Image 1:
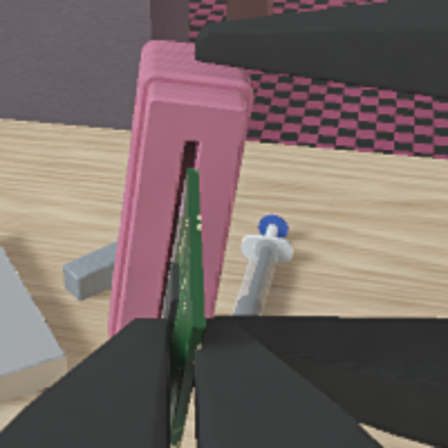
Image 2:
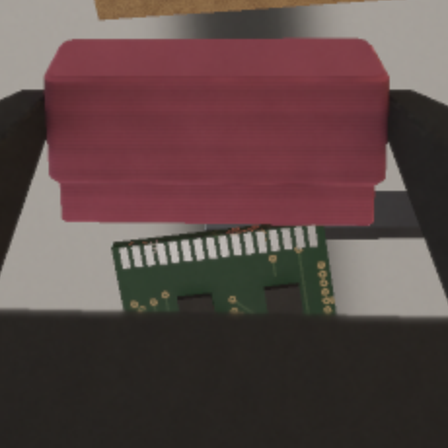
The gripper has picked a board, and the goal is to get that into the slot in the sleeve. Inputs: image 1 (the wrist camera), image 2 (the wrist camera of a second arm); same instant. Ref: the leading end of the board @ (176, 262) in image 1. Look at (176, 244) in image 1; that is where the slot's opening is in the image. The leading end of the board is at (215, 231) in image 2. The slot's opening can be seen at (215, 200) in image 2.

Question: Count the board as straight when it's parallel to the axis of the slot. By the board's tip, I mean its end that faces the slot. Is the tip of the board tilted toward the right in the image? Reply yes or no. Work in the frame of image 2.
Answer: no

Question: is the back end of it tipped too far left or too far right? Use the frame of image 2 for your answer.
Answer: right

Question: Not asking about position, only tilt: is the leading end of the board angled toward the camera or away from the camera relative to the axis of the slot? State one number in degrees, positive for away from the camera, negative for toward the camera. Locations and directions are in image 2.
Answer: 1
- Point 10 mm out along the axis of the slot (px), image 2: (216, 257)
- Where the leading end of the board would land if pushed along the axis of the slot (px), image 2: (215, 200)
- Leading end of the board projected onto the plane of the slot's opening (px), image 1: (176, 244)
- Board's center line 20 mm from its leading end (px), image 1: (177, 358)
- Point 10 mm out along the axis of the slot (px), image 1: (176, 278)

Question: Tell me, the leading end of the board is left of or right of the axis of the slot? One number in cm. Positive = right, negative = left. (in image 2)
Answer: 0.00

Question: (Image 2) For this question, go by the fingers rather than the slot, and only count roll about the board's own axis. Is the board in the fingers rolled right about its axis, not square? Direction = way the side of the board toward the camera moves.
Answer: Yes
